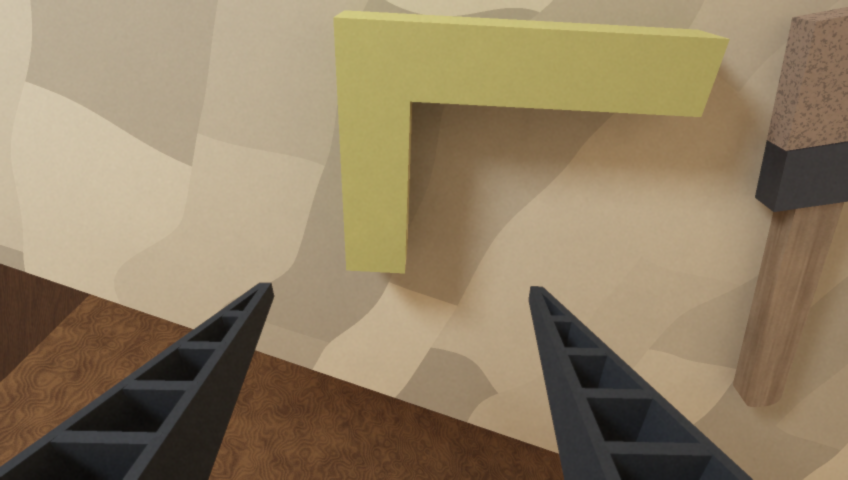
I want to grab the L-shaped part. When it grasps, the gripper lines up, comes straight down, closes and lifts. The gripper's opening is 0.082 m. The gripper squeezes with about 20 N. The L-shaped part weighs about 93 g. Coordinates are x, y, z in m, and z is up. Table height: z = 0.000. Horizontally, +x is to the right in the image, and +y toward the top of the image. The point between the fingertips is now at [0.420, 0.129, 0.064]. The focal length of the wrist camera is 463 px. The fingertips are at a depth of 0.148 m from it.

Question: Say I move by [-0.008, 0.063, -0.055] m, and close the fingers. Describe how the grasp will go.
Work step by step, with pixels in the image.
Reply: Open fingertips: [266, 51] and [501, 52]
Their height above the table: 0.009 m
Way in: a finger hits the L-shaped part at [506, 49].
Answer: A finger hits the L-shaped part on the way in.
